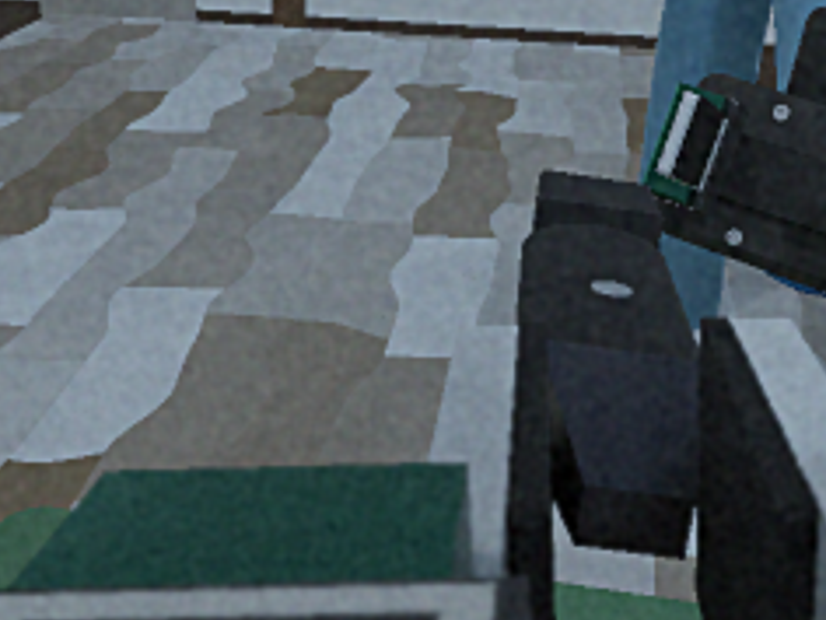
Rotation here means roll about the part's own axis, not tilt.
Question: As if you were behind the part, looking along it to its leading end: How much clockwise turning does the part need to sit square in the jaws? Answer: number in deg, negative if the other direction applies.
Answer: -10
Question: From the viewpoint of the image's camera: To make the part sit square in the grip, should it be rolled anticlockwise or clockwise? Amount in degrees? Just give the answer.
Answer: 10° anticlockwise
